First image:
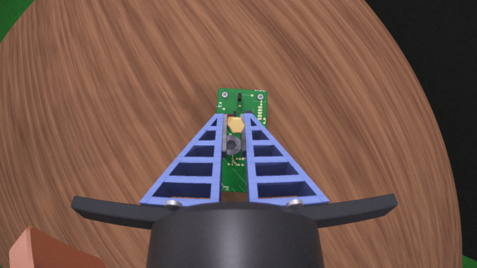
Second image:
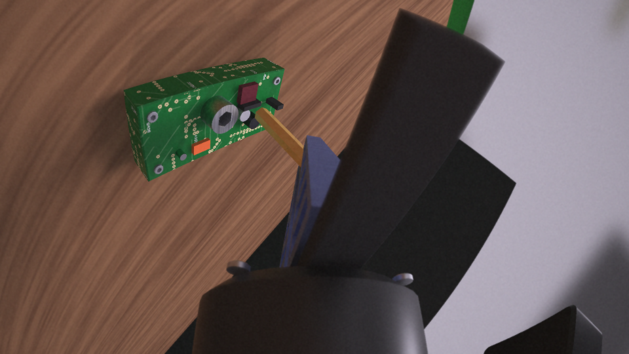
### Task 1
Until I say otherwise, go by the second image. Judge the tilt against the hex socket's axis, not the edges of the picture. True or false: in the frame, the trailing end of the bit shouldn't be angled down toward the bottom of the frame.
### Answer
True
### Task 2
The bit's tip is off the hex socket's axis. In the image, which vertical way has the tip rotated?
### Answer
Up
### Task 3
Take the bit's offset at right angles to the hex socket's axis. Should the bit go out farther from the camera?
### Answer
No
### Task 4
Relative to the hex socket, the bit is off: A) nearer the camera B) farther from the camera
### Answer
B
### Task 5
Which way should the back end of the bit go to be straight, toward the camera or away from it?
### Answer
Away from the camera, by 4°.
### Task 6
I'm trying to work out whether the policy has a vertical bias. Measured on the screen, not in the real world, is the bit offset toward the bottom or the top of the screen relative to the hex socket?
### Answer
Top
